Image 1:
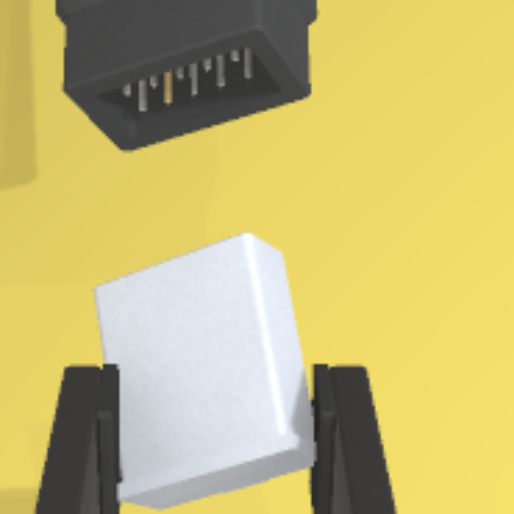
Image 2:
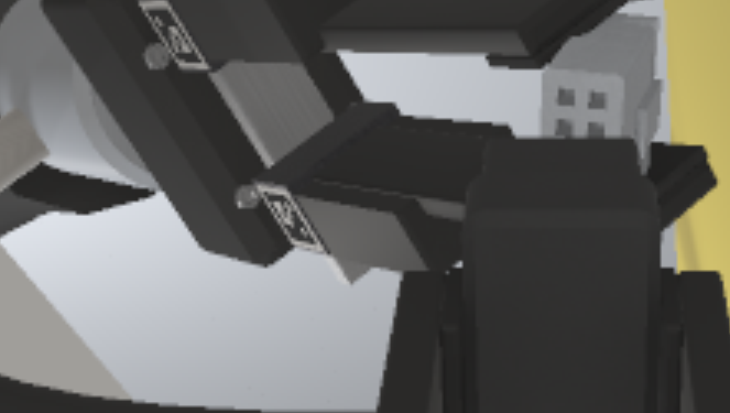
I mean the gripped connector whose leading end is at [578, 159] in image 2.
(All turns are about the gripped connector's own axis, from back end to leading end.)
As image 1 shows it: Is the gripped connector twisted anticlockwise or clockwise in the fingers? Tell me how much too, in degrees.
anticlockwise, 28°
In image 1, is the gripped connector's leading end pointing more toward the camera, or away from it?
away
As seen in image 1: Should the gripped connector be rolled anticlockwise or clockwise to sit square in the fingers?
clockwise
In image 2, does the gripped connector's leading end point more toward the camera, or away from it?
toward
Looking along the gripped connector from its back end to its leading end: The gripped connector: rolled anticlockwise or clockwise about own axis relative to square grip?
anticlockwise
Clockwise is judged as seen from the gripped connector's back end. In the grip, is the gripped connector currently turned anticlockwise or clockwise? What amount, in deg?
anticlockwise, 28°
